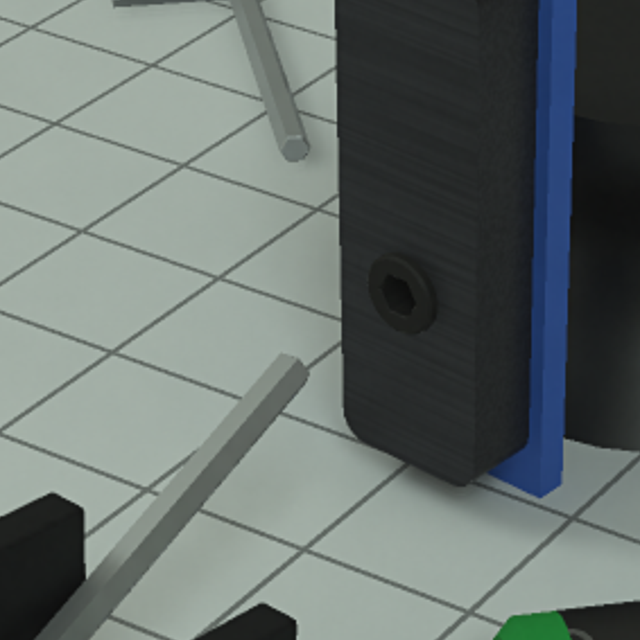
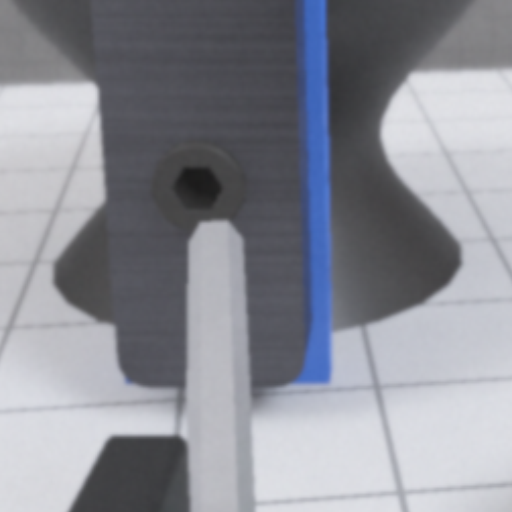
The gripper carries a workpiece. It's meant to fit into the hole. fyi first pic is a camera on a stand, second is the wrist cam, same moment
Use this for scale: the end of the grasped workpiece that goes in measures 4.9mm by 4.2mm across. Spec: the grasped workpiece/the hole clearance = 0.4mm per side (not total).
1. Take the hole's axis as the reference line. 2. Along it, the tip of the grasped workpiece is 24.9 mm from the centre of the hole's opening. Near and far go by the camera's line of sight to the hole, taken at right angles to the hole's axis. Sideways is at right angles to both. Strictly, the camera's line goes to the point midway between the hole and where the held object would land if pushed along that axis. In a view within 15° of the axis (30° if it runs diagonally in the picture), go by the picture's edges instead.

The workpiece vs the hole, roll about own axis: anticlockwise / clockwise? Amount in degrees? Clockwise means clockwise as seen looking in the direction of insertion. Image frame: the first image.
0°

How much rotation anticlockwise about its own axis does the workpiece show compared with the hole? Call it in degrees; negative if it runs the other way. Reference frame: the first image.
0

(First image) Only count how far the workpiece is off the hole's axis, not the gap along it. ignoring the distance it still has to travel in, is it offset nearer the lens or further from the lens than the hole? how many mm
nearer the lens, 6.9 mm

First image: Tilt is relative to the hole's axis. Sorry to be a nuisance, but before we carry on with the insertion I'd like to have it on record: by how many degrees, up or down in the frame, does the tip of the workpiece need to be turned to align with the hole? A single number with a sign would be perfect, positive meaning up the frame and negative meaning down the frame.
-16°

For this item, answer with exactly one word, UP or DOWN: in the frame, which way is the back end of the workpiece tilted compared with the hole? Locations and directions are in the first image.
DOWN
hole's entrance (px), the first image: (397,296)
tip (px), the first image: (294,367)
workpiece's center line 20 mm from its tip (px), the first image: (198,479)
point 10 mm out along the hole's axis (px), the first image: (342,327)
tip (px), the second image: (215,238)
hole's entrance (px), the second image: (197,189)
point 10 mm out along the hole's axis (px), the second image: (181,220)
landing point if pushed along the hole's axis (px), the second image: (249,158)
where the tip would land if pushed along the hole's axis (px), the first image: (434,287)
